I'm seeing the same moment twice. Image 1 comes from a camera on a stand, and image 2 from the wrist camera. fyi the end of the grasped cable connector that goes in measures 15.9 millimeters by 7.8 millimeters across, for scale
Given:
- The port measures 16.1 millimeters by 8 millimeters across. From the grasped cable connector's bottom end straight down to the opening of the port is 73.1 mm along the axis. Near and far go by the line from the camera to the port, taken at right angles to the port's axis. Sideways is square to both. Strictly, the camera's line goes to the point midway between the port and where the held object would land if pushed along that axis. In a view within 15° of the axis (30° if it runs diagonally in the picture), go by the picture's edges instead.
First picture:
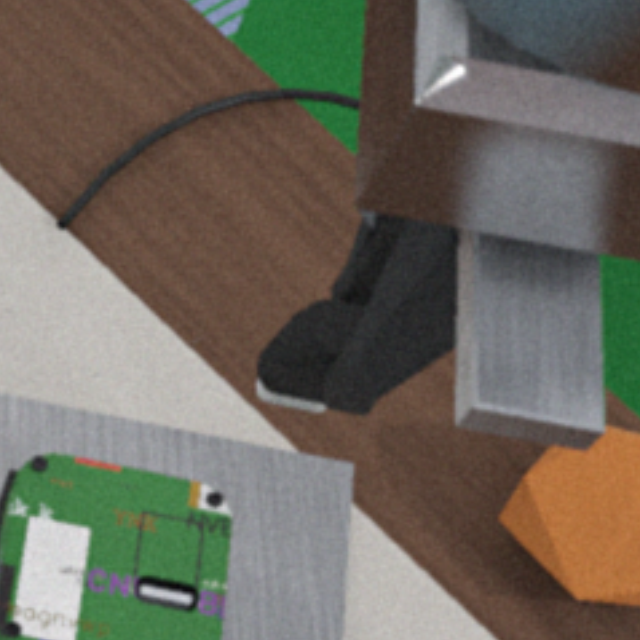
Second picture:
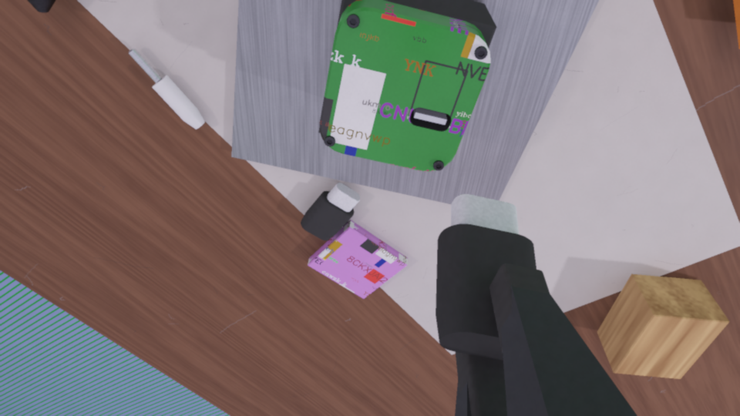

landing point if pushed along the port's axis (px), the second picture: (456, 87)
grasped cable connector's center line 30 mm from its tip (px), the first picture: (344, 342)
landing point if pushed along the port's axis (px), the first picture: (194, 546)
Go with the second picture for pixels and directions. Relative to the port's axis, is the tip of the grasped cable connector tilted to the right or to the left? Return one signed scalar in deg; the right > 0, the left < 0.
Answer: 7
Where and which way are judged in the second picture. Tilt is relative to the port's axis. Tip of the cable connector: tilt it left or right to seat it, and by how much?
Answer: Left by 7°
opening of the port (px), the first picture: (167, 593)
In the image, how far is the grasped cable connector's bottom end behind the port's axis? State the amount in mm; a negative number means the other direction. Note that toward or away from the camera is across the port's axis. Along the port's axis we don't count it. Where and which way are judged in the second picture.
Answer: -11.1
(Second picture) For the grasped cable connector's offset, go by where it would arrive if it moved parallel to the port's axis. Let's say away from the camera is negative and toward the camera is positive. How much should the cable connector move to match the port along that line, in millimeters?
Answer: -11.1 mm
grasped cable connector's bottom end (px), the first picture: (294, 390)
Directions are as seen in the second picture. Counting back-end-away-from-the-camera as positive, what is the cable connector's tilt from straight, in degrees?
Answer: 14 degrees
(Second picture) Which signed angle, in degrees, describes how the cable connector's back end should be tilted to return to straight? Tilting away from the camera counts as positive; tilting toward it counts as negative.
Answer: -14°
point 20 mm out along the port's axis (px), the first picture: (189, 558)
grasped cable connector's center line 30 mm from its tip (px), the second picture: (488, 320)
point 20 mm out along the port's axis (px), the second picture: (433, 145)
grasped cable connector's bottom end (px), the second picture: (483, 207)
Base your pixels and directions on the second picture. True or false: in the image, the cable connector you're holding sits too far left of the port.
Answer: False
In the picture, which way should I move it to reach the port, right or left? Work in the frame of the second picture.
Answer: left
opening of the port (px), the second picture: (430, 119)
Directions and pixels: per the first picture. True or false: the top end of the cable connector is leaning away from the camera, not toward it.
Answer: False
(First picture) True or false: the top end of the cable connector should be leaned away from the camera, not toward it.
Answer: True
